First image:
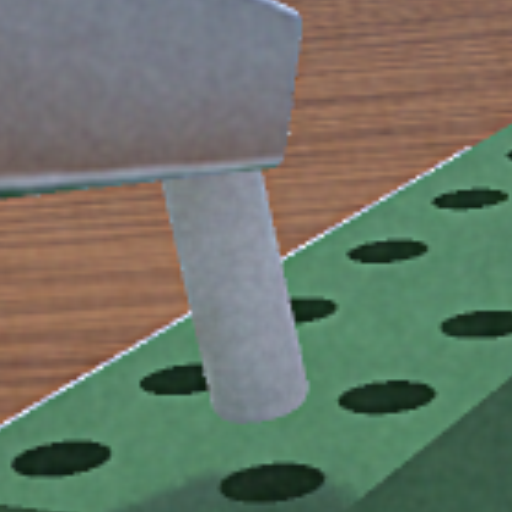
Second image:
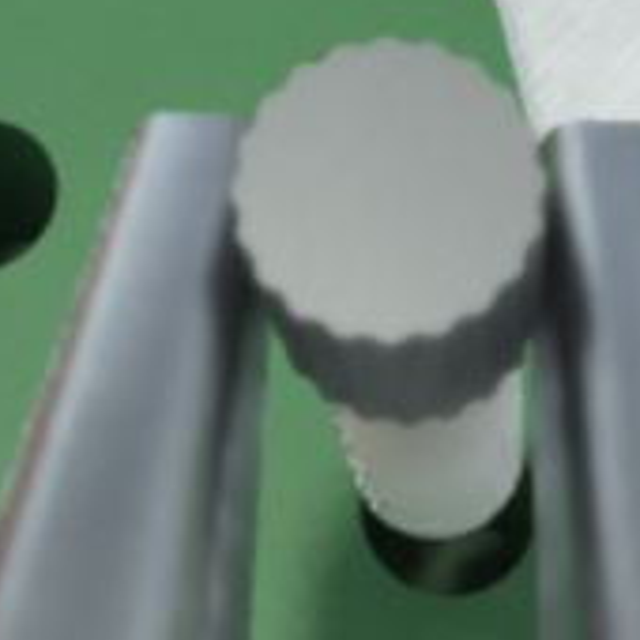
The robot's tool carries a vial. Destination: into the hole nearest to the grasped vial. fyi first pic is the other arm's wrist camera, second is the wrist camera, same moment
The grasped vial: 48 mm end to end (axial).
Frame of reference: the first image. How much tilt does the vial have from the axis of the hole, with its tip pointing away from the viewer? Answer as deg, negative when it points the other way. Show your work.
If it were straight, the vial would be seen about 71° from end-on
It's seen about 69° from end-on
Its upper end leans 71 - 69 = 2° toward the viewer, so its tip points away from the viewer
So: +2
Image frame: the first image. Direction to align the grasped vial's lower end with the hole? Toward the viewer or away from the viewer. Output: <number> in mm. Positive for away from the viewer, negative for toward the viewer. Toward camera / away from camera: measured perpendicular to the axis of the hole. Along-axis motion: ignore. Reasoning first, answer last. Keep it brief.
The first image: tip at (262, 405), hole at (271, 482)
The second image: tip at (436, 451), hole at (448, 504)
Let g be the gap along the axis, d the offset away from the first image's camera, and s the offset to the right in the first image
s ≈ -0.1 mm
In the first image it looks 7.8 mm out along the axis: 0.93 g + 0.36 d = 7.8
In the second image it looks -0.8 mm across the axis (right is positive): -0.73 d + 0.68 s = -0.8
Solving: g = 8.0 mm, d = 1.0 mm
So: -1.0
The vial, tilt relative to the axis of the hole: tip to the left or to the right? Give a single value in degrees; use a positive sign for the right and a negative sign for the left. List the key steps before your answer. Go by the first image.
Tip at (262, 405)
20 mm back along its center line: (221, 220)
If it were straight, that would be at (240, 214)
The difference has a component of 20.4 px to the left
At about 10.17 px/mm, that's 20.4 / 10.17 = 2.0 mm
Its upper end leans asin(2.0 / 20) = 6° that way, so its tip points to the right
So: +6
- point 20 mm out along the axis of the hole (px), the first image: (251, 294)
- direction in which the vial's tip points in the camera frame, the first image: [0.21, 0.94, 0.27]
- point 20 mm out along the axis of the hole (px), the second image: (453, 392)
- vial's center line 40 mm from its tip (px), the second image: (399, 244)
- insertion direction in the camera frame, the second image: [0.01, 0.57, 0.82]
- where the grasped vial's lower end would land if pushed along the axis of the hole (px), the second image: (435, 493)
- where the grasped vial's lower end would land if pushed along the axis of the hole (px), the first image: (270, 479)
